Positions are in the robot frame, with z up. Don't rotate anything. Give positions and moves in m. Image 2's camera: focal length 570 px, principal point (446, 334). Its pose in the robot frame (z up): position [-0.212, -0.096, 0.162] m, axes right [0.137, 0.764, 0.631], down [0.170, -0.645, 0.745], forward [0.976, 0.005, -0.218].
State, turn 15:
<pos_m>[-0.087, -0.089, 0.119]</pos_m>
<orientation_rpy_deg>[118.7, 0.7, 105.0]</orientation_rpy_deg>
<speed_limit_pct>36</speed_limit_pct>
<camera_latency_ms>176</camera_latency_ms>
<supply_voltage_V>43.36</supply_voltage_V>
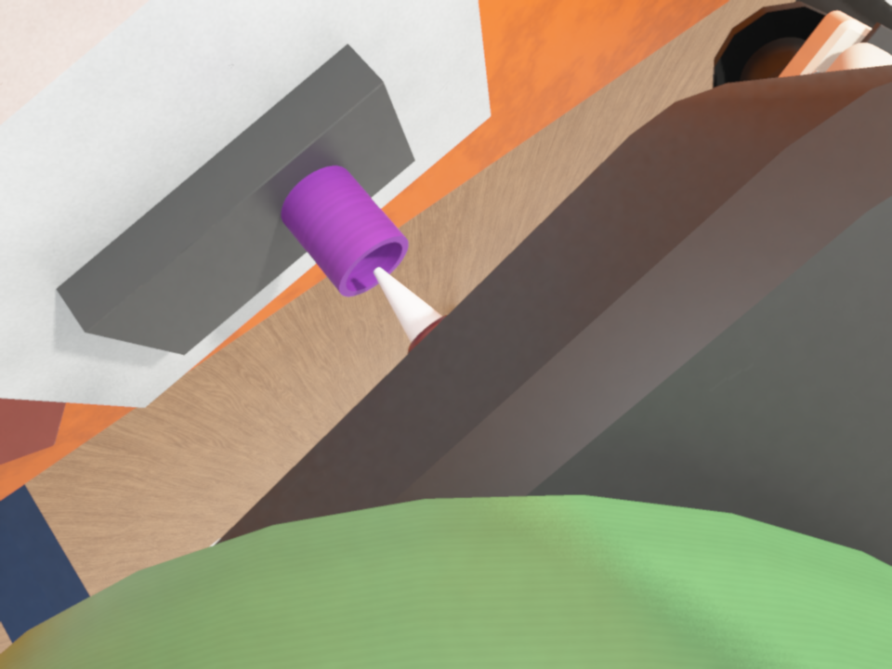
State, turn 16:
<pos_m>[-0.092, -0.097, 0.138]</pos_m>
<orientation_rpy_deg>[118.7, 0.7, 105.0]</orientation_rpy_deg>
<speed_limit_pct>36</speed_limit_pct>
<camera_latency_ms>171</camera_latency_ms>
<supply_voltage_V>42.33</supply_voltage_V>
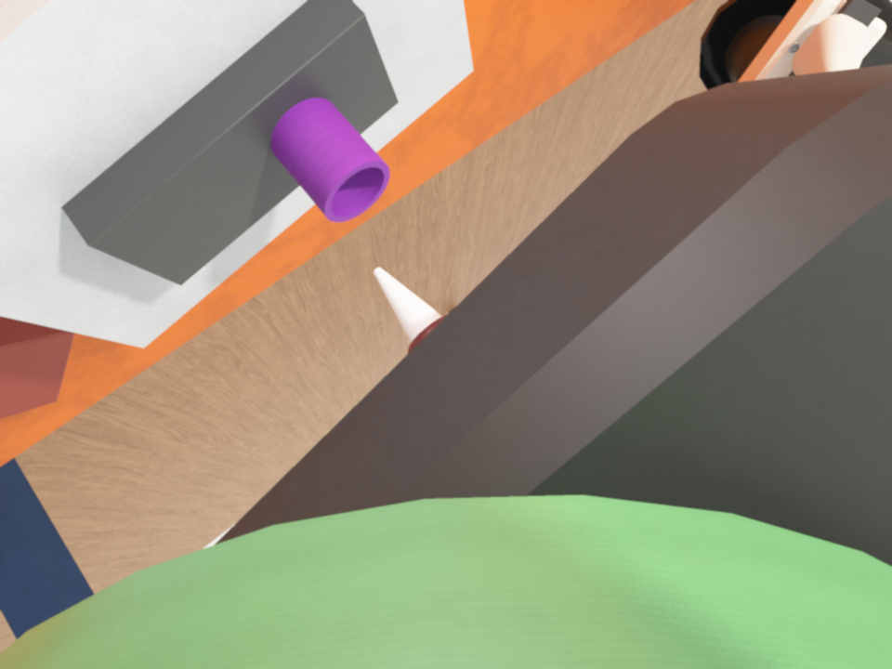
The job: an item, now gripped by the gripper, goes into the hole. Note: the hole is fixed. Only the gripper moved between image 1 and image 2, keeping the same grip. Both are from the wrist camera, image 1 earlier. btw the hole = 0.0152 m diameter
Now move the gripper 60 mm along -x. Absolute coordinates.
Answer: [-0.152, -0.097, 0.138]
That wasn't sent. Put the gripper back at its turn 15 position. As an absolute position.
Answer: [-0.087, -0.089, 0.119]
